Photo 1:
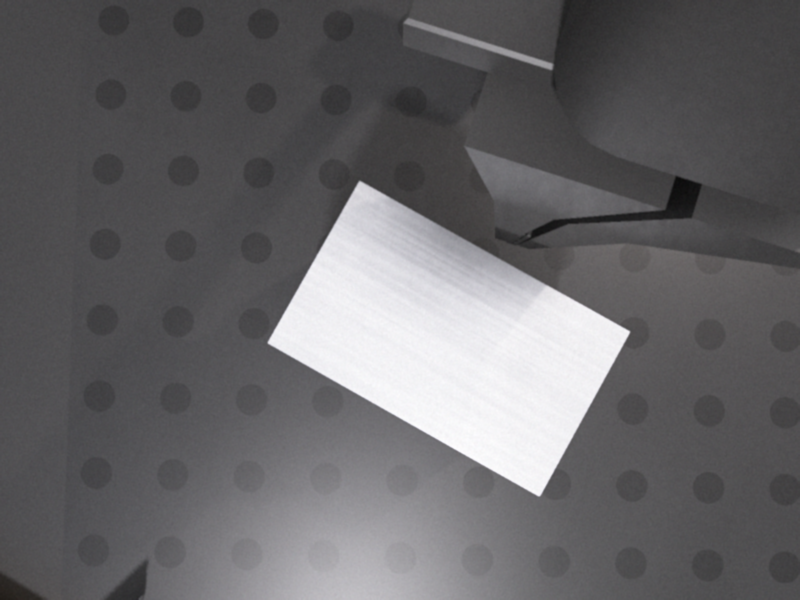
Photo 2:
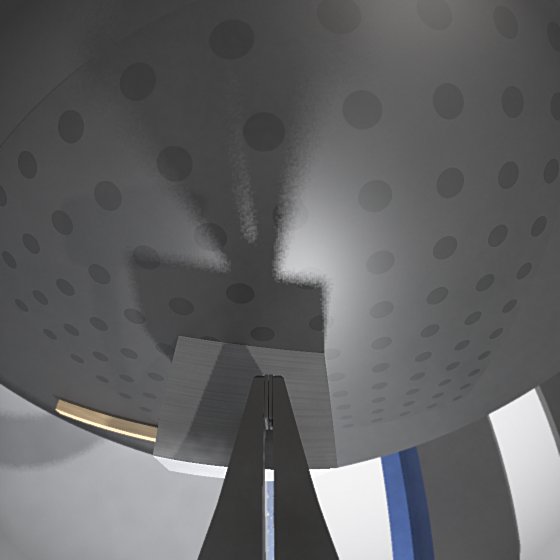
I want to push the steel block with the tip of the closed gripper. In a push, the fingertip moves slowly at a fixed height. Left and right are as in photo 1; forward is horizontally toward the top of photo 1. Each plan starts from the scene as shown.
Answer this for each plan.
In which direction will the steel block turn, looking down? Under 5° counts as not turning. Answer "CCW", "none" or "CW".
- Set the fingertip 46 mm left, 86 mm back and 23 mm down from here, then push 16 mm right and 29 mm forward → CCW
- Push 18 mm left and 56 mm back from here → CW
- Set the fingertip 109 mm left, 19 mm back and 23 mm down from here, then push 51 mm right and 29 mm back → CCW
